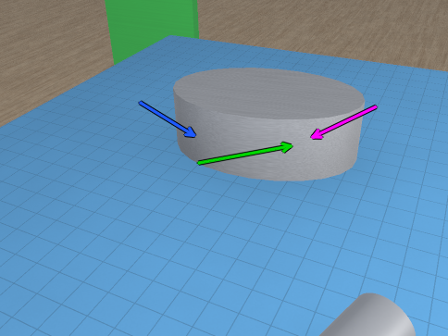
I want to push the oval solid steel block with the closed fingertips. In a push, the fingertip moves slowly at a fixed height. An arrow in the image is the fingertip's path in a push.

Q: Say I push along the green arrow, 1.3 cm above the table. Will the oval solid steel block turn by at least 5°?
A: Yes.
